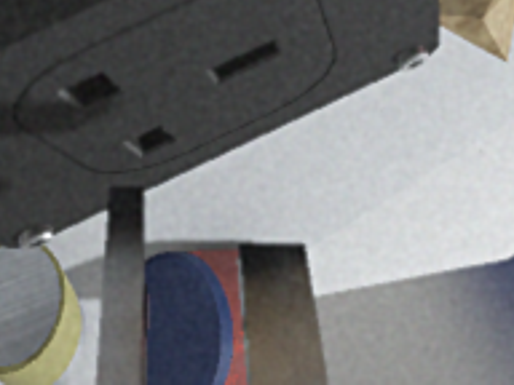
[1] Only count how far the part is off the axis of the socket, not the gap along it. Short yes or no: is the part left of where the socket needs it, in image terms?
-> Yes

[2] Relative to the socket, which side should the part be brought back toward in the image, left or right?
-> Right

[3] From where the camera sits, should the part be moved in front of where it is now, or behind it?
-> in front

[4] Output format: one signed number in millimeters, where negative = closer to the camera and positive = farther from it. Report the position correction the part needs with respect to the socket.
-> -10

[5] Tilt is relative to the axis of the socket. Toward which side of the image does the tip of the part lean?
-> Right

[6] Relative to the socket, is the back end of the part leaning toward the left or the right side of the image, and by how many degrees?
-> Toward the left side, 15 degrees

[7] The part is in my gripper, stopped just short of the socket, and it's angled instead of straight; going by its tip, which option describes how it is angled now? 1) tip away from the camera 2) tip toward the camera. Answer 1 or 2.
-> 1

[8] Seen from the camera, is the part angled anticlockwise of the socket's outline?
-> No

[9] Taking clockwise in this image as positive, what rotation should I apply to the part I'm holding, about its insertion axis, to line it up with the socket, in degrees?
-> -20°
